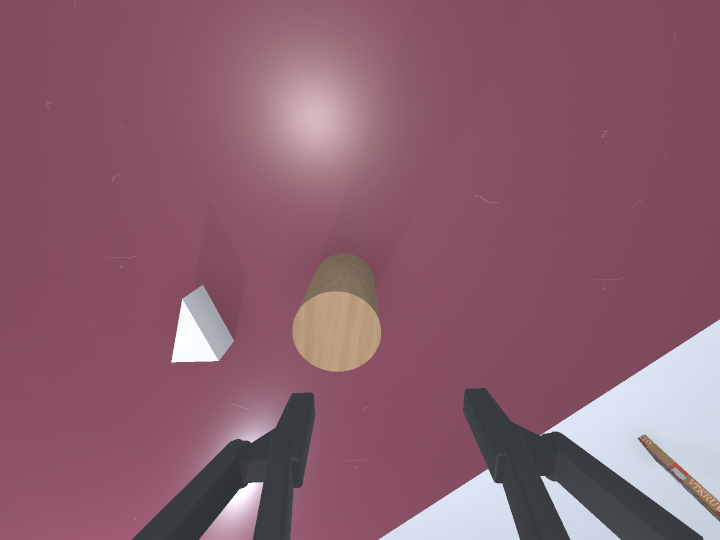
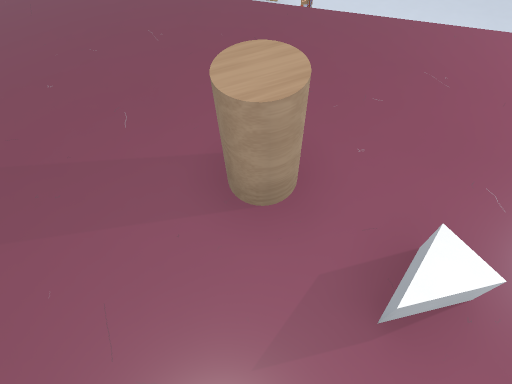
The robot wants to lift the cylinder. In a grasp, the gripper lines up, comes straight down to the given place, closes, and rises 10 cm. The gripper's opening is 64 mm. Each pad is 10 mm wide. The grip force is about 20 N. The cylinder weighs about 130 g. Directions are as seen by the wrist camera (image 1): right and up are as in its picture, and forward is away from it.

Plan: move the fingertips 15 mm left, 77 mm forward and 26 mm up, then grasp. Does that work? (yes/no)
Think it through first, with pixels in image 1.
Open fingertips: (308, 317) and (403, 315)
Their height above the table: 73 mm
Way in: a finger hits the cylinder at (301, 326).
Answer: no

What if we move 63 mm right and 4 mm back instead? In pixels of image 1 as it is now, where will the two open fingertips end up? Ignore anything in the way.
(465, 408) and (618, 404)

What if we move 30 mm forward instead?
(322, 380) and (444, 377)

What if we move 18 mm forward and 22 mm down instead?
(320, 434) and (451, 431)

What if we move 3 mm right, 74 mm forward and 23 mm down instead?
(335, 391) and (431, 388)
